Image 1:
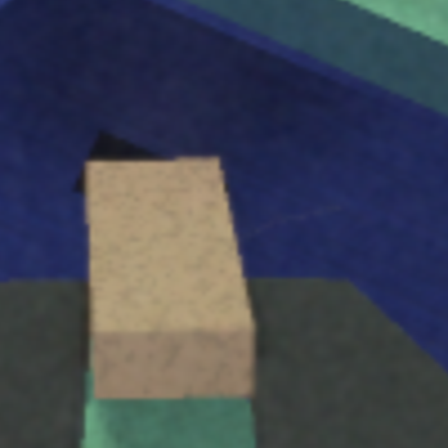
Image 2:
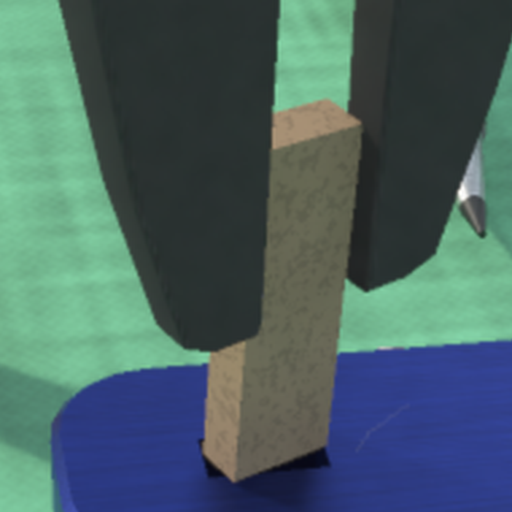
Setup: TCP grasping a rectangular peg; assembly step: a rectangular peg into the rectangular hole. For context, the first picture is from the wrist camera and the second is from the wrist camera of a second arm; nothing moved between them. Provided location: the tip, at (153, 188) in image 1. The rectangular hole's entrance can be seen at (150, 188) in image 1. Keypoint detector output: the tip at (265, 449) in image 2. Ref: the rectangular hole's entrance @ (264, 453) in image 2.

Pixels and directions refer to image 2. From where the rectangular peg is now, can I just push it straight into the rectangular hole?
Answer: No. Turn the rectangular peg 25° clockwise, as seen from its tail end. Then slide it straight in.
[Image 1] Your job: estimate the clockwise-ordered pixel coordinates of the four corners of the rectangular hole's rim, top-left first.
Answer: (100, 129), (230, 185), (200, 245), (72, 190)
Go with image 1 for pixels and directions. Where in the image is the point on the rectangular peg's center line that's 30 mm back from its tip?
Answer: (169, 331)
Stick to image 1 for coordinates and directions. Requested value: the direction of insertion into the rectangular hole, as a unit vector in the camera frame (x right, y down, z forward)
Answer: [0.05, -0.24, 0.97]
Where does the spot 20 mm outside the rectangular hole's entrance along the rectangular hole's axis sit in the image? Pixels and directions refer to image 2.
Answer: (272, 282)
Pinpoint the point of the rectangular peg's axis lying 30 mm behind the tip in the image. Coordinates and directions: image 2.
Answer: (289, 180)
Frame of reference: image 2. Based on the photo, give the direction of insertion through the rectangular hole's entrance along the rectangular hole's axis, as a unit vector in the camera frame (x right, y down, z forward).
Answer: [-0.09, 0.75, 0.65]
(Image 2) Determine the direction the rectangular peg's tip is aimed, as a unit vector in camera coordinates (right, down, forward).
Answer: [-0.12, 0.77, 0.63]
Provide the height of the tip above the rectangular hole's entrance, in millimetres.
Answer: 0.4 mm
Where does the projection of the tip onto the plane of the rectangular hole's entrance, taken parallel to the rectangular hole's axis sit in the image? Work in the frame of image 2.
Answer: (265, 452)
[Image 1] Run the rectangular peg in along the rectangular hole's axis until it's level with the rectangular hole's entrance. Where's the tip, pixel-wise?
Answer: (153, 187)
